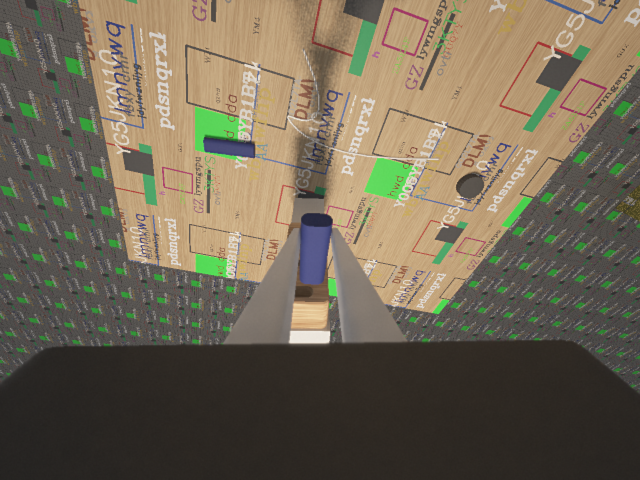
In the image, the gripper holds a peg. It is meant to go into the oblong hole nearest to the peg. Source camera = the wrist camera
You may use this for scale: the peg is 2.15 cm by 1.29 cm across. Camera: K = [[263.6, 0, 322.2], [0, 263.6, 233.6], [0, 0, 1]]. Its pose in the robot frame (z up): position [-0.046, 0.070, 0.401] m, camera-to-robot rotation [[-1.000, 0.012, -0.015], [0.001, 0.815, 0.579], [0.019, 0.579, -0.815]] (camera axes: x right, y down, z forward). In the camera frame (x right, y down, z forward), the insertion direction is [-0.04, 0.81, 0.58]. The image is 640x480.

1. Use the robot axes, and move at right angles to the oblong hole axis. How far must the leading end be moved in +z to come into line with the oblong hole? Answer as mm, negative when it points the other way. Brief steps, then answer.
Move right ≈ -9.3 mm, along [-1.00, 0.05, -0.02]
Move away from the camera ≈ -5.0 mm, along [0.02, 0.00, -1.00]
z: -9.3 × -0.02 + -5.0 × -1.0 = 5.2 mm
So: +5.2

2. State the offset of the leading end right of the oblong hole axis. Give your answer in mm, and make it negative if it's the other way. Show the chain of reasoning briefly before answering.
Leading end at (311, 277), oblong hole at (301, 291)
Gap along the axis ≈ 11.9 mm
Pushed straight in, it lands at (311, 287)
Its miss has a component of 10.5 px right
Scale that way ≈ 1.13 px/mm
Offset = 10.5 / 1.13 = 9.3 mm
So: +9.3

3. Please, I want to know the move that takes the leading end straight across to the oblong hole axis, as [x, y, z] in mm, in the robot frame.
[9.2, -0.4, 5.2]

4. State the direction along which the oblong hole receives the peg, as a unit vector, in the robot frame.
[0.05, 1.00, 0.00]

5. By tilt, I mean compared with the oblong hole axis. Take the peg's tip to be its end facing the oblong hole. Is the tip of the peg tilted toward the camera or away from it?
away

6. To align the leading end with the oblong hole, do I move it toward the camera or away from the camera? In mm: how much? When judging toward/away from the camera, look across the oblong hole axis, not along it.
toward, 5.0 mm

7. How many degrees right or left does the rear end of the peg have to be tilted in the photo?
2° left.

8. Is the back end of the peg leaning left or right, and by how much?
Right, 2°

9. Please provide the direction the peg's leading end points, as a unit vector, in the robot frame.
[0.08, 0.97, -0.22]

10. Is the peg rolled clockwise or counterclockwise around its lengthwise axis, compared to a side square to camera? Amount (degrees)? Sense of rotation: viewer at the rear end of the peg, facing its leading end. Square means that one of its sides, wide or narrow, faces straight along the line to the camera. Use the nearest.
counterclockwise, 3°

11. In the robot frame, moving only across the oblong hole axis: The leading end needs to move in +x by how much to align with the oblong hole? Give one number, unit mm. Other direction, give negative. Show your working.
Move right ≈ -9.3 mm, along [-1.00, 0.05, -0.02]
Move away from the camera ≈ -5.0 mm, along [0.02, 0.00, -1.00]
x: -9.3 × -1.0 + -5.0 × 0.02 = 9.2 mm
So: +9.2

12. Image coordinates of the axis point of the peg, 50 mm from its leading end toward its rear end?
(315, 240)

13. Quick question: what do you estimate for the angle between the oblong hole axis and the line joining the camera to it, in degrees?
42°

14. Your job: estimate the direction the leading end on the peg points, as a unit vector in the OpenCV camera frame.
[-0.08, 0.66, 0.74]

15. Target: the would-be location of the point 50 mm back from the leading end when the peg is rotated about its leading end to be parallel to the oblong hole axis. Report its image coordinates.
(313, 230)

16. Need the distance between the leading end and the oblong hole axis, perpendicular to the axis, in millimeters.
10.6 mm

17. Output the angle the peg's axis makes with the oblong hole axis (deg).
13°
